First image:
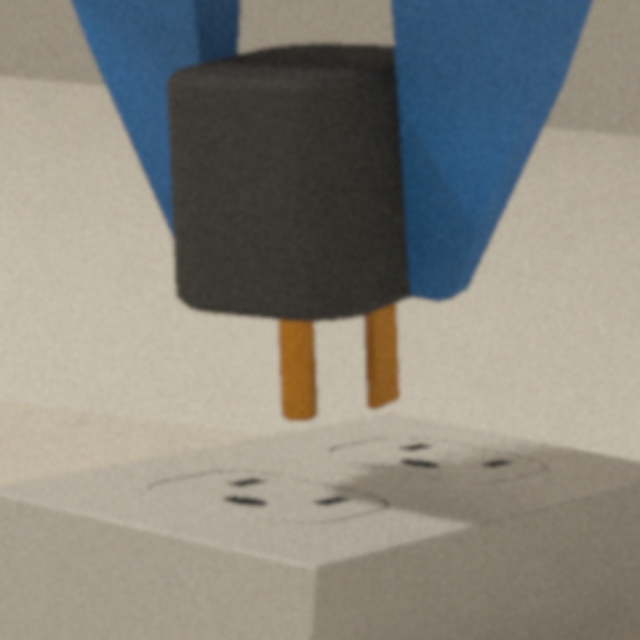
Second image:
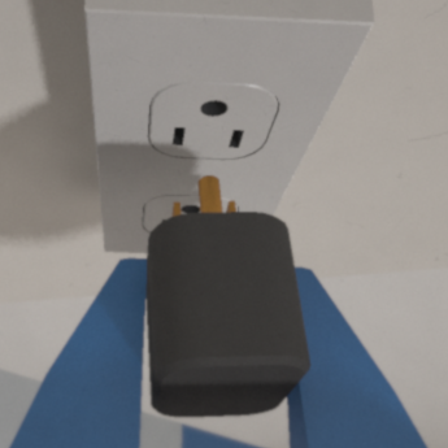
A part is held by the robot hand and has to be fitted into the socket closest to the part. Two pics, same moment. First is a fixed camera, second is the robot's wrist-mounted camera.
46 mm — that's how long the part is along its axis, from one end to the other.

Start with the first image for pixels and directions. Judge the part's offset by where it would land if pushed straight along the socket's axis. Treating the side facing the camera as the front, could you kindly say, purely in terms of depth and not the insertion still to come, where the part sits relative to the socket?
Behind it
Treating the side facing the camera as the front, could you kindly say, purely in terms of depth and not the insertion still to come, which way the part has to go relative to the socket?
Toward the front
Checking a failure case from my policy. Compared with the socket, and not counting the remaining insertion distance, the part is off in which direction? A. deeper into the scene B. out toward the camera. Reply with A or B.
A
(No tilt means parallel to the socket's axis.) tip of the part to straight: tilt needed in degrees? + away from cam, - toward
-4.4°
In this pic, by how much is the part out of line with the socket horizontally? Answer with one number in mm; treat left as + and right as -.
-5.8 mm
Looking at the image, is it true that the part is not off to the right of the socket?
No
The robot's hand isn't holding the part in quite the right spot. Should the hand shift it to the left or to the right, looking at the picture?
It should shift it to the left.
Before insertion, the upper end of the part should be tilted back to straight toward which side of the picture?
Right
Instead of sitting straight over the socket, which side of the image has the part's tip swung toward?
Right
